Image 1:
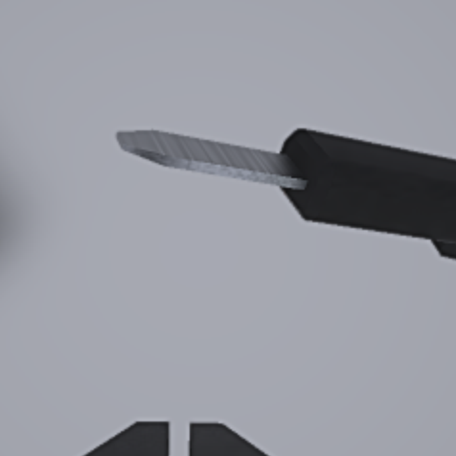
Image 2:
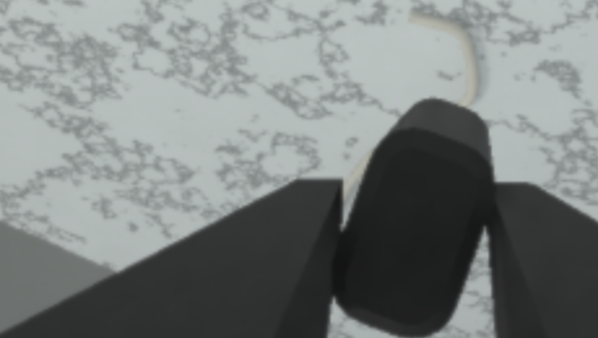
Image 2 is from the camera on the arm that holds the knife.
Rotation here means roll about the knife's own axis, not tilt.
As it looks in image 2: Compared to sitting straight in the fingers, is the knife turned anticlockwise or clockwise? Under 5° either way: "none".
clockwise
